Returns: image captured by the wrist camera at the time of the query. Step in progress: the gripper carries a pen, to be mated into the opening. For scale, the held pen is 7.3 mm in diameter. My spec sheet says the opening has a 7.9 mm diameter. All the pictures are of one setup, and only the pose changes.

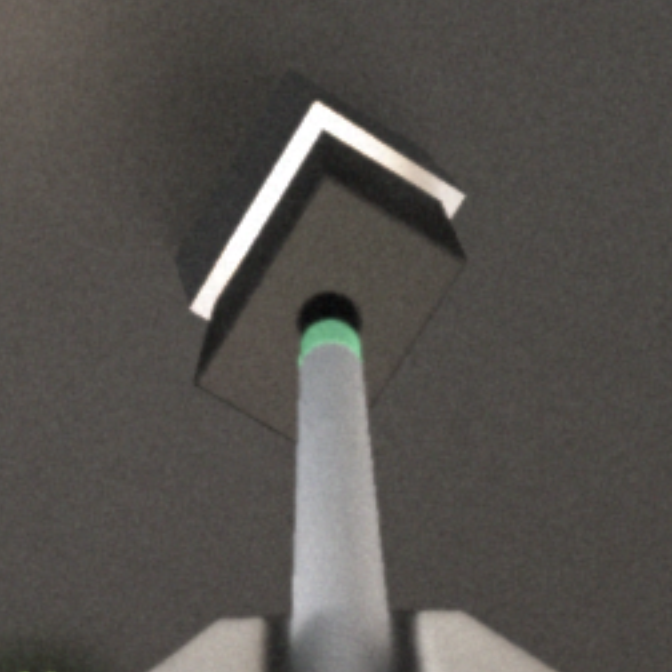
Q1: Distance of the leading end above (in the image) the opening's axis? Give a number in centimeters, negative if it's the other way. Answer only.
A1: 0.00
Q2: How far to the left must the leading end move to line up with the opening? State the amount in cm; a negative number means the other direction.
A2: 0.00
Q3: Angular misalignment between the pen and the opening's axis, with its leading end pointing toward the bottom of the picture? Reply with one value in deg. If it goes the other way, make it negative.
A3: 0
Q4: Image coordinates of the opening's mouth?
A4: (329, 323)
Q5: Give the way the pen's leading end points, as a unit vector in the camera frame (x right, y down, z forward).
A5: [-0.02, -0.30, 0.95]

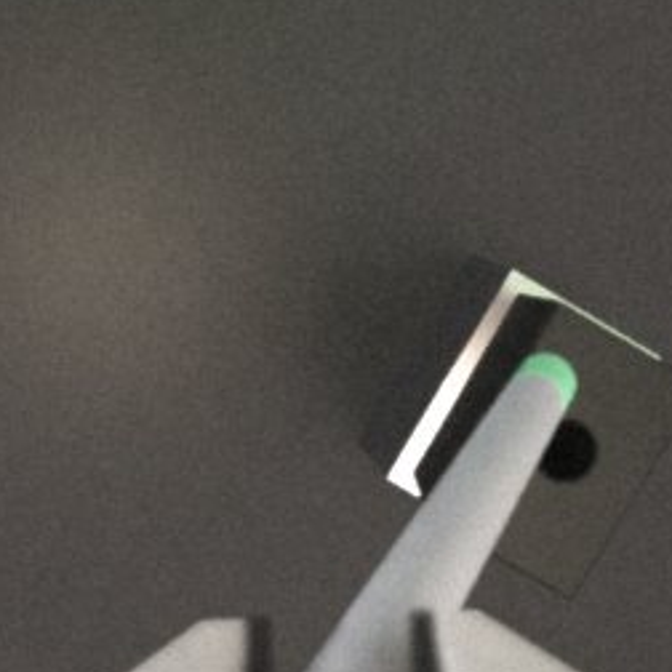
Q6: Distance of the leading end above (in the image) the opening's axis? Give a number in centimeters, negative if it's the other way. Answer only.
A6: 1.01
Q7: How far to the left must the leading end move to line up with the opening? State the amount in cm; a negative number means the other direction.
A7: -0.41
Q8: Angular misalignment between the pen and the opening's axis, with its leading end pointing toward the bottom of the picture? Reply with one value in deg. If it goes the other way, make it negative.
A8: -9
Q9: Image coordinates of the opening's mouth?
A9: (566, 451)
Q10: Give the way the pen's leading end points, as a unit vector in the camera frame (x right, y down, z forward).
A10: [0.26, -0.25, 0.93]

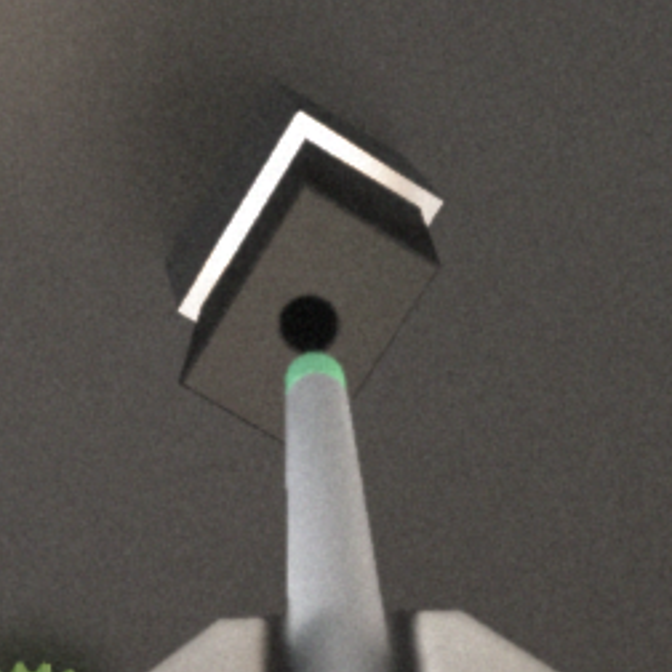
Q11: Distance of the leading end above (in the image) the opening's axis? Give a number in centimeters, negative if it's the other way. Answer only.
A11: -0.16
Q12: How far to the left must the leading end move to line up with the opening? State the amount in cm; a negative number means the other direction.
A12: 0.08
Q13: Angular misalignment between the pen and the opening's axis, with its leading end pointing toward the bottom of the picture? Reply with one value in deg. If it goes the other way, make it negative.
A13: 3
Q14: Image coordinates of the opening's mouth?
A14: (308, 325)
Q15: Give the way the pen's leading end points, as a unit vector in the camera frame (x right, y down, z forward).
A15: [-0.04, -0.26, 0.97]

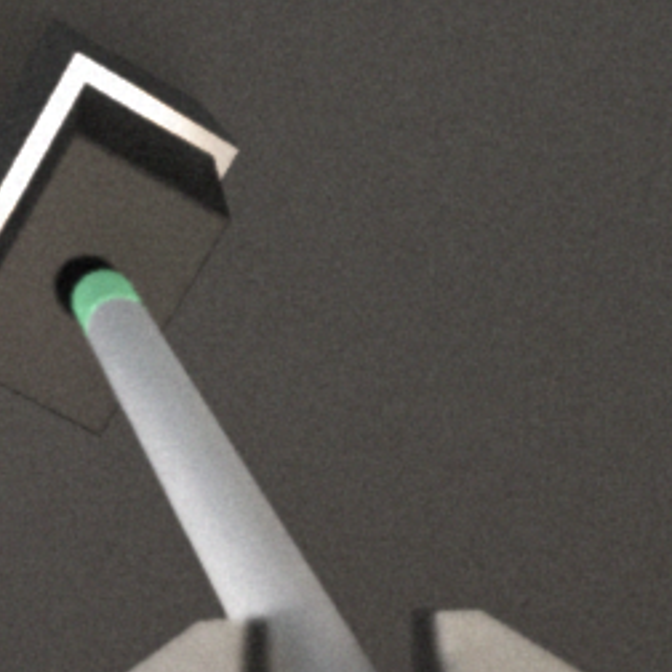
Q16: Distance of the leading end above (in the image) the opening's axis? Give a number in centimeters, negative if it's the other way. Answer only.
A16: 0.09
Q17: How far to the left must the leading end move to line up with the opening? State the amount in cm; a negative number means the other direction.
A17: 0.19
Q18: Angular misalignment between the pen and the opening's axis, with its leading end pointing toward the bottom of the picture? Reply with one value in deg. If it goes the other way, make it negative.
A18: -3
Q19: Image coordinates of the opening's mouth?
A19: (87, 288)
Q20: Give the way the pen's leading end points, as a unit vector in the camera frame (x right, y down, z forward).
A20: [-0.31, -0.37, 0.88]

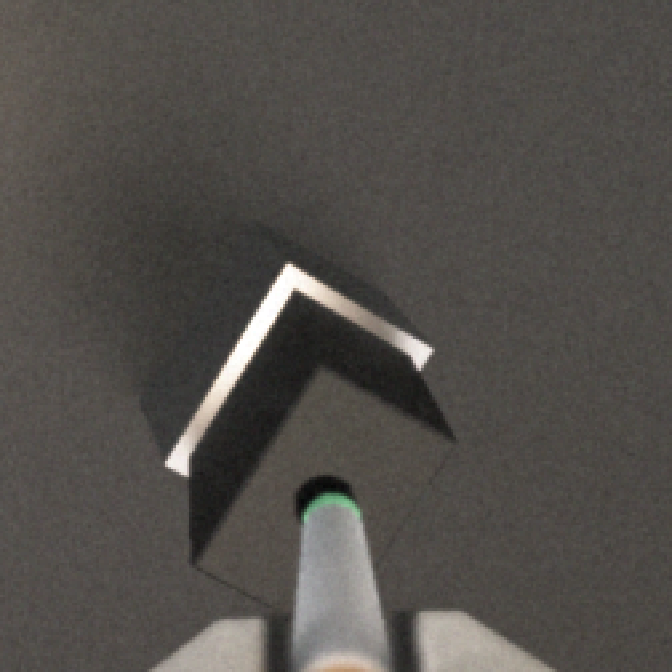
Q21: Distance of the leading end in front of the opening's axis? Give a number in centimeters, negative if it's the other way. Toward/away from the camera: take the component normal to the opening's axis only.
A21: 0.22
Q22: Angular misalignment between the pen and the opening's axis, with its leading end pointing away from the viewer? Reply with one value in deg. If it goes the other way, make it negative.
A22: 15
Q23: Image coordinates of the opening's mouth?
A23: (324, 504)
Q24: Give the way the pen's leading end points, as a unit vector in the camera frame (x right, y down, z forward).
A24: [-0.02, -0.05, 1.00]

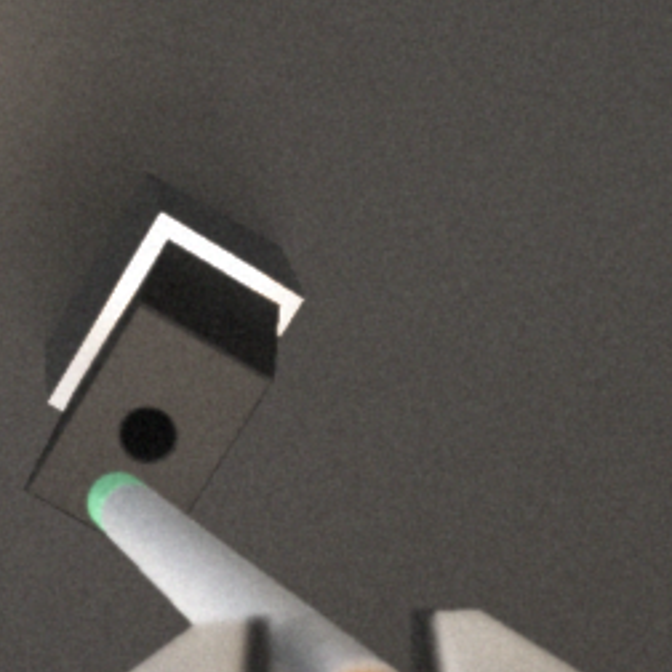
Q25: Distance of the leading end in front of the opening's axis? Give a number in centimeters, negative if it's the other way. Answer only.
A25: 0.11
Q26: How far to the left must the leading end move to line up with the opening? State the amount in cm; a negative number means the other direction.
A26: -0.13
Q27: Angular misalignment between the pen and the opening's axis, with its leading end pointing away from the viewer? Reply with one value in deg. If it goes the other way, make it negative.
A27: 17
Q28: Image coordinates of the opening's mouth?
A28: (147, 435)
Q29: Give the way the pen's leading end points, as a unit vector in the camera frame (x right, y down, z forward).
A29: [-0.30, -0.09, 0.95]

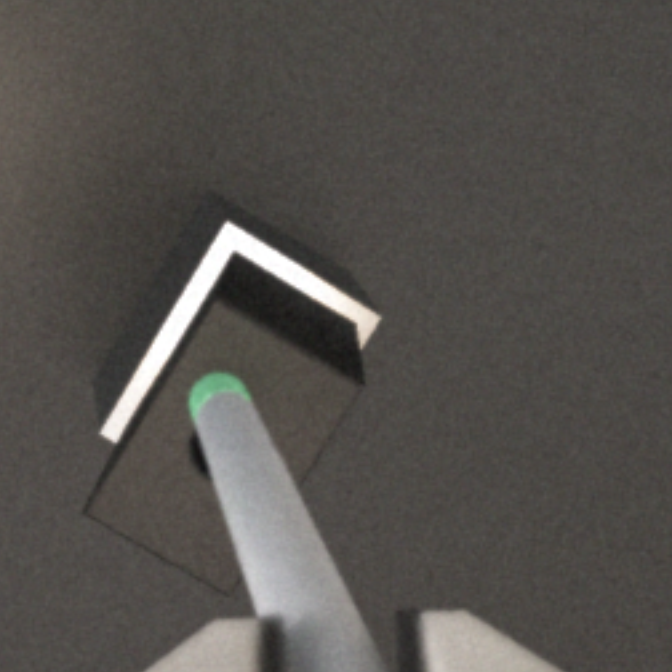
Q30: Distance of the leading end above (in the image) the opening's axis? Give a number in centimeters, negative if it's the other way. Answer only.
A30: 0.69
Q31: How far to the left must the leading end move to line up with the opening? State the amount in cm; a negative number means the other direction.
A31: -0.03
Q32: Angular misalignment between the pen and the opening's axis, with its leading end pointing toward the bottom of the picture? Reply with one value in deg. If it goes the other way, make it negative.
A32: 0
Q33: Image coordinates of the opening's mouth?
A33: (222, 449)
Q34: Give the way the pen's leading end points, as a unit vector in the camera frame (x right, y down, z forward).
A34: [-0.17, -0.23, 0.96]

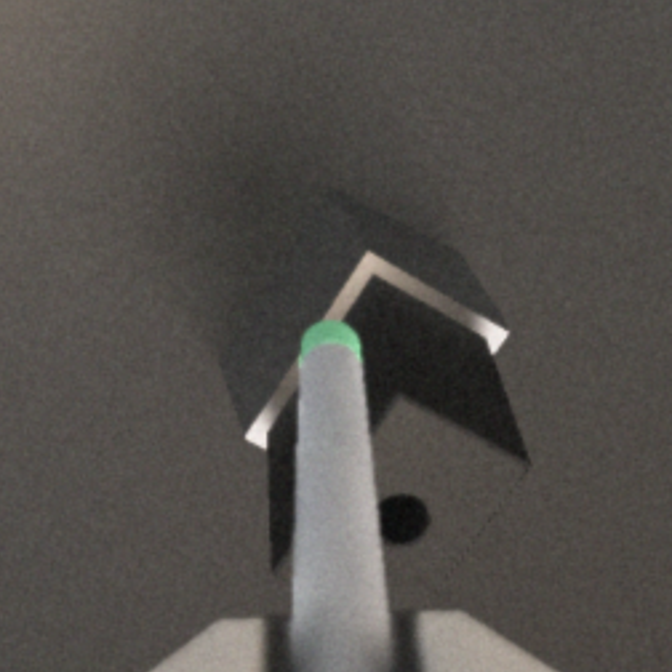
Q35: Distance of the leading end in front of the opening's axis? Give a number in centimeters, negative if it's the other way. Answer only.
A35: 3.29
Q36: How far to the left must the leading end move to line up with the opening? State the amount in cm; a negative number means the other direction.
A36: -0.56
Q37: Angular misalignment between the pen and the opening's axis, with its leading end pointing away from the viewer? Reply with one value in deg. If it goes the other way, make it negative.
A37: 8
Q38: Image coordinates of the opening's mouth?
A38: (400, 521)
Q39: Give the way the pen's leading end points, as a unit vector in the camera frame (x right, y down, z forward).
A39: [-0.02, -0.30, 0.95]
